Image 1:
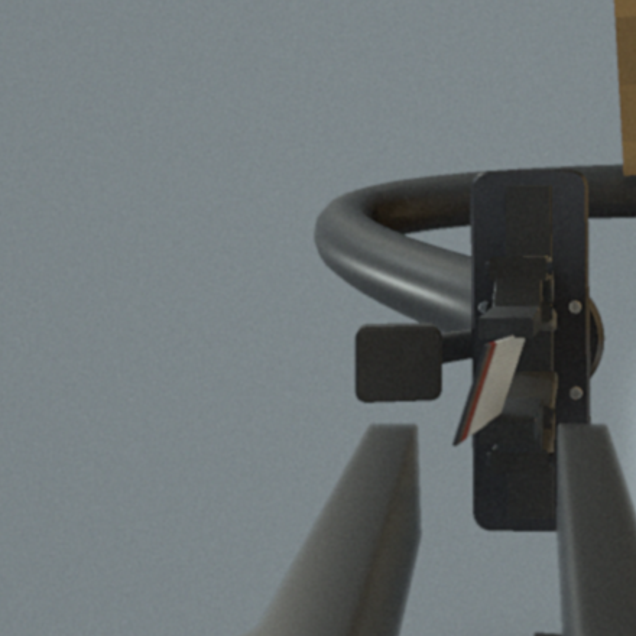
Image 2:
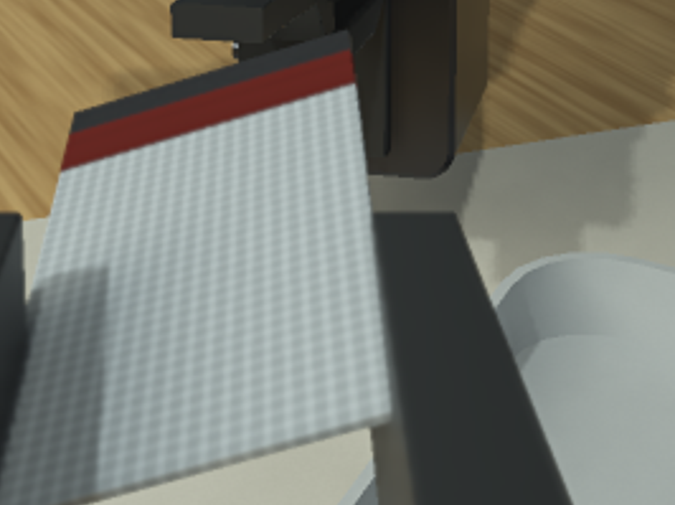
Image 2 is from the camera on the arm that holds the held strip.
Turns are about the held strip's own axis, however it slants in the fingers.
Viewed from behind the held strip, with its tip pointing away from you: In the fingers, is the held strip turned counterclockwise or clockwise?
counterclockwise

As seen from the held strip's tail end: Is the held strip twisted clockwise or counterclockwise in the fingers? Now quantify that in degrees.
counterclockwise, 18.6 deg

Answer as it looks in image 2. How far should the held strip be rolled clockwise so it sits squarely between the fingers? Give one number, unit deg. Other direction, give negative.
18.6
